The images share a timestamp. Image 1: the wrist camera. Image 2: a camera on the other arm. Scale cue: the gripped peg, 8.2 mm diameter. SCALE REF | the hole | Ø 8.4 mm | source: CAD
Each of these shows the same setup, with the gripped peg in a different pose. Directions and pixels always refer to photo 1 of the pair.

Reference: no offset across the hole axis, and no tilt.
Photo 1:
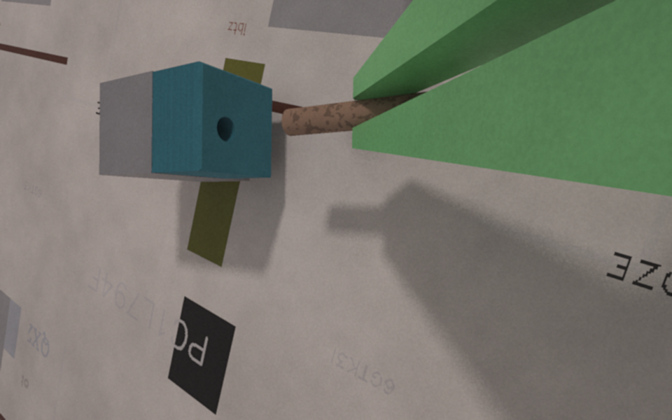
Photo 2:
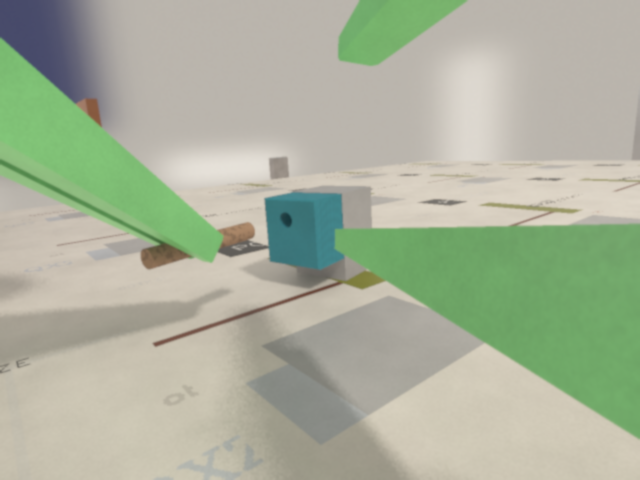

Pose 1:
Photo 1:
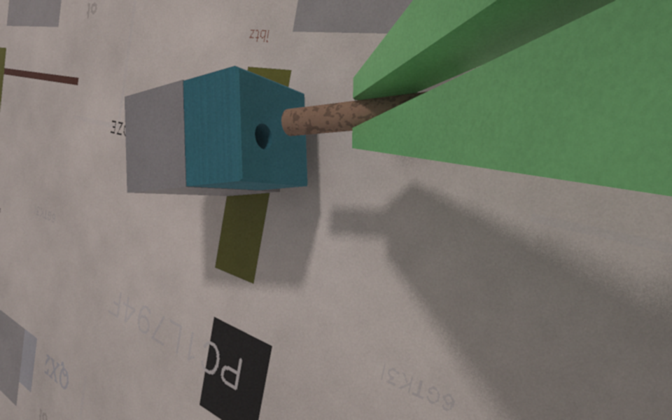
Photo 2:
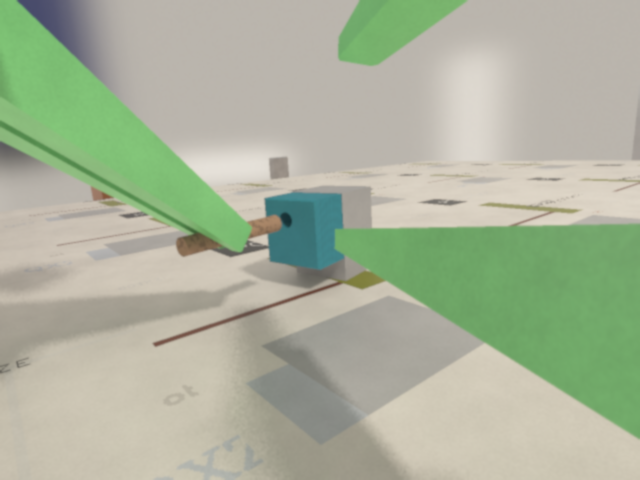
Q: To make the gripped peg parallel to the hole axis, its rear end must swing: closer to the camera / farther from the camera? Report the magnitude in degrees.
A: Farther, 1°
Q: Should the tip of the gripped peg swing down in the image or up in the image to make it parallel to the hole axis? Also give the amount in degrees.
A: Down, 3°
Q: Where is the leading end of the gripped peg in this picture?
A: [289, 122]
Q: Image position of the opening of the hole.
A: [263, 136]

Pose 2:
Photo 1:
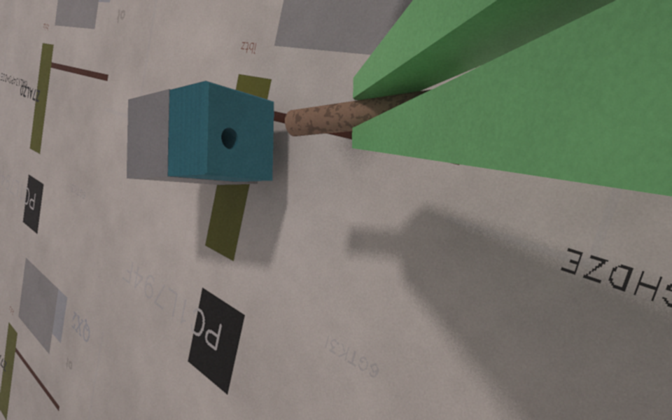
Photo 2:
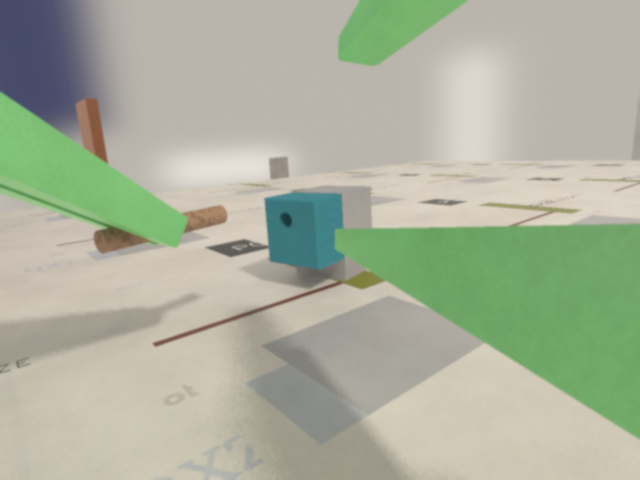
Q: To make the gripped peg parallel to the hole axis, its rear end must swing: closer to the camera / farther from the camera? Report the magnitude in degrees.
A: 0°
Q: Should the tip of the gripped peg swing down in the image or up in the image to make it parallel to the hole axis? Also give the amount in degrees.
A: 0°
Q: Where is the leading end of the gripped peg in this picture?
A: [293, 123]
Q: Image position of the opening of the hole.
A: [229, 138]

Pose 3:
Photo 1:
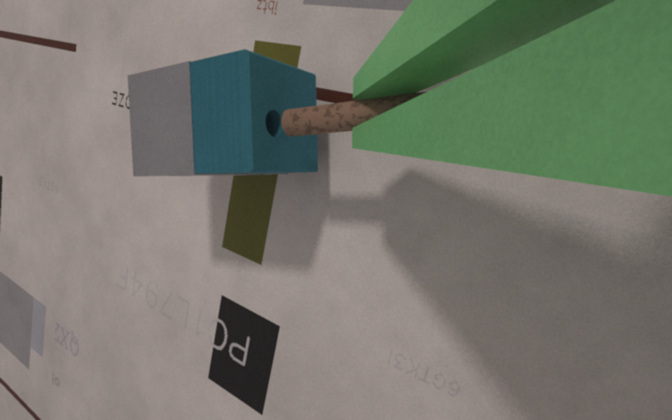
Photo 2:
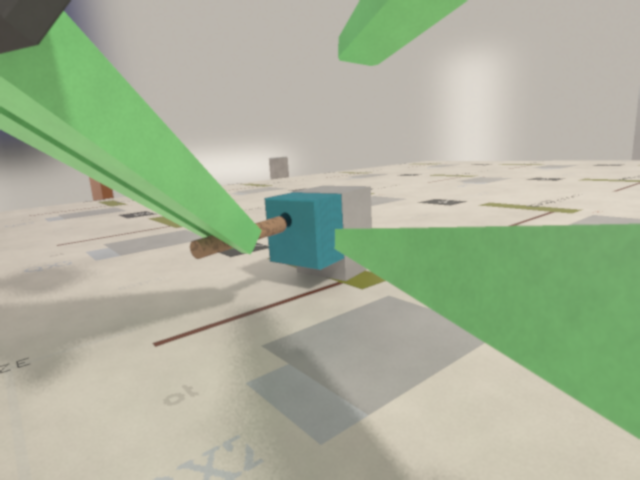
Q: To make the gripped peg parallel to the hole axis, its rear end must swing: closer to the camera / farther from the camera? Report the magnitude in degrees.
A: 0°
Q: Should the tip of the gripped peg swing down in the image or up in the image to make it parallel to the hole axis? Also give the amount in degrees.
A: 0°
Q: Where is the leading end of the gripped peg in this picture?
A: [289, 123]
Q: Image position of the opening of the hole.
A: [274, 123]

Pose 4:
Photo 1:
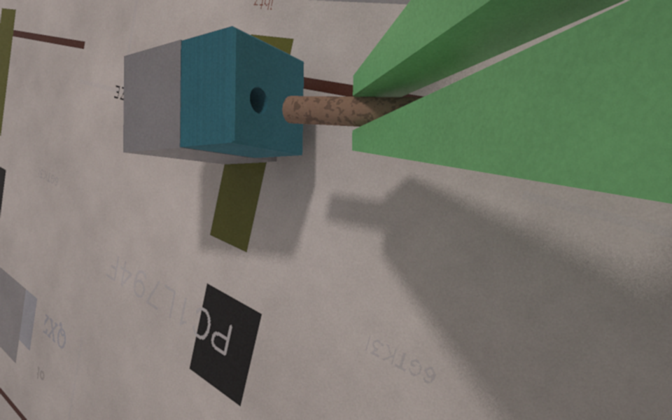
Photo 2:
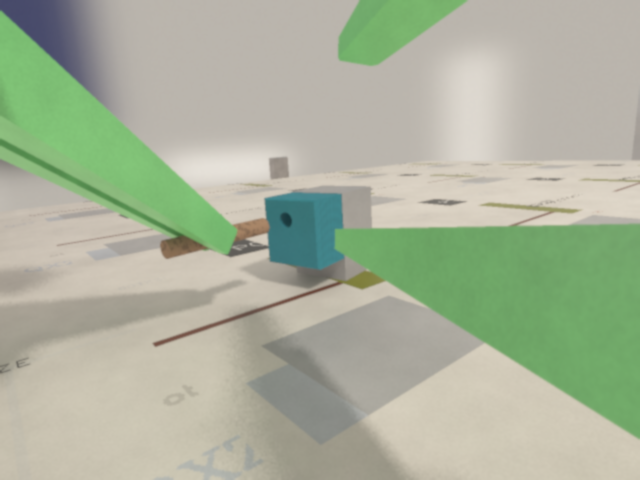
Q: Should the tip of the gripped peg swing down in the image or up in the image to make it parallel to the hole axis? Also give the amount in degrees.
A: Down, 7°
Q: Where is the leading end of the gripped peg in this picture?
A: [291, 109]
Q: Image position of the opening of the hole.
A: [258, 100]
